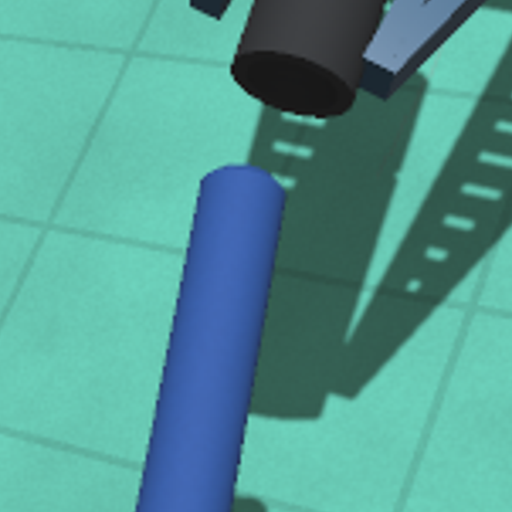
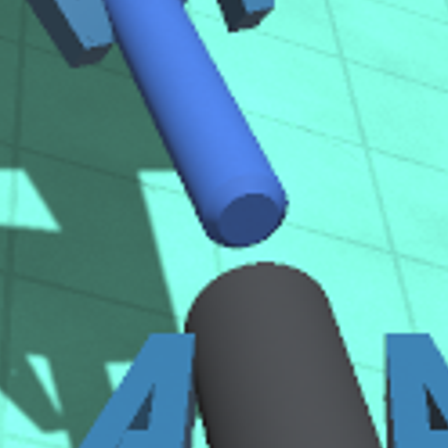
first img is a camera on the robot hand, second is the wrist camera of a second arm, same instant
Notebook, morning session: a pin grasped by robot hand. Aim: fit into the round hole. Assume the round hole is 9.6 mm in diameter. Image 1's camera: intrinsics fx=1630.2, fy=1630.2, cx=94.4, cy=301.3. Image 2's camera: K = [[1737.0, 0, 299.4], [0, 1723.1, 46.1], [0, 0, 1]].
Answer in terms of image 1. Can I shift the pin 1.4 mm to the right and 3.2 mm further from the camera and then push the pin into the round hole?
Not yet. Swing the pin's rear end 7.3 degrees to the left and 6.3 degrees further from the camera, pivoting on its tip. Then make that move, and slide it straight in.
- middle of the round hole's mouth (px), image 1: x=291, y=85
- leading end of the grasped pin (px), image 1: x=245, y=179
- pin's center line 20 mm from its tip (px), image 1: x=209, y=369
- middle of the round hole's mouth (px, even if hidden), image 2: x=258, y=326
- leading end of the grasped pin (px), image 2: x=249, y=219
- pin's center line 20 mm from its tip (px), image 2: x=192, y=107
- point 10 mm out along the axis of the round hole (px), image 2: x=241, y=265
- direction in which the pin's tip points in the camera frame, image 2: [0.31, 0.48, -0.82]
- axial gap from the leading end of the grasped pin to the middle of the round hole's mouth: 12.5 mm
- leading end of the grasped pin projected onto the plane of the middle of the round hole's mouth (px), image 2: x=271, y=292
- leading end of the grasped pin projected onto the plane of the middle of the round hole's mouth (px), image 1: x=283, y=67
